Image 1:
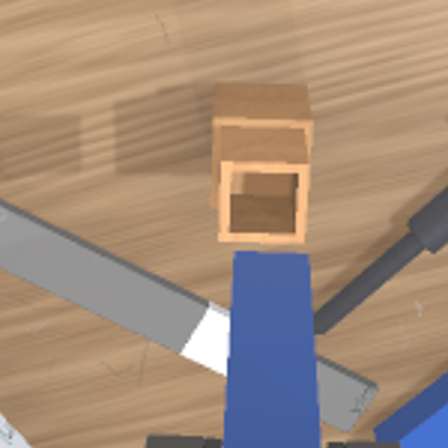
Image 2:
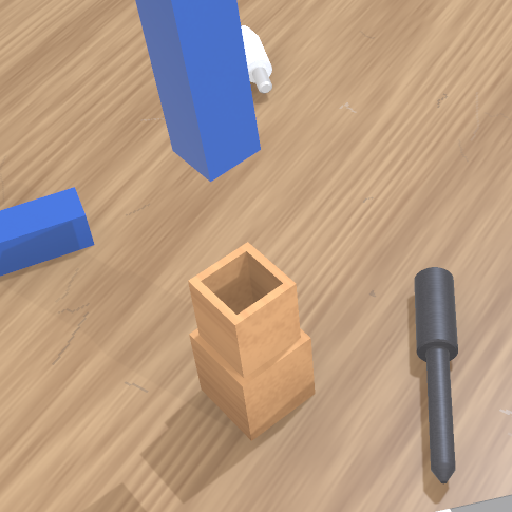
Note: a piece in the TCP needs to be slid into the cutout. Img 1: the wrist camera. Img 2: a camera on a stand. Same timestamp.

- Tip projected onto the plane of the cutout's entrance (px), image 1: (264, 193)
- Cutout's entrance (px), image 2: (241, 282)
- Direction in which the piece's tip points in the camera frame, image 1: [-0.06, -0.51, 0.86]
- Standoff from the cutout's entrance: 45.0 mm
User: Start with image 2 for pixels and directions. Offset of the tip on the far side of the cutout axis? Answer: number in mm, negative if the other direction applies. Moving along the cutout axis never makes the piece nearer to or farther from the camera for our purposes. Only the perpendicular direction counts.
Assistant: 2.1
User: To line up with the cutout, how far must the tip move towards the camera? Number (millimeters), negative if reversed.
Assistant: 2.1
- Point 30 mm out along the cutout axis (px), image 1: (267, 262)
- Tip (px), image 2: (216, 150)
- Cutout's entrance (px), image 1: (263, 203)
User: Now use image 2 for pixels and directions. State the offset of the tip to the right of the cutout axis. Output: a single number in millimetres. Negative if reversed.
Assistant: -1.3
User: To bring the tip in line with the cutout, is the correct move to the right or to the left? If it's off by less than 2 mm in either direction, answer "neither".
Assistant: neither
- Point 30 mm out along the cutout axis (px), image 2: (229, 201)
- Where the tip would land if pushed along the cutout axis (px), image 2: (235, 276)
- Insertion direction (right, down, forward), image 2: [0.06, 0.65, 0.75]
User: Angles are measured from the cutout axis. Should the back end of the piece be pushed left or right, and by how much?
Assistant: Right, 2°
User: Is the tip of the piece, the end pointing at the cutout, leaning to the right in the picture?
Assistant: Yes
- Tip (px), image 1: (270, 285)
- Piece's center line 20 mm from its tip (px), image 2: (202, 82)
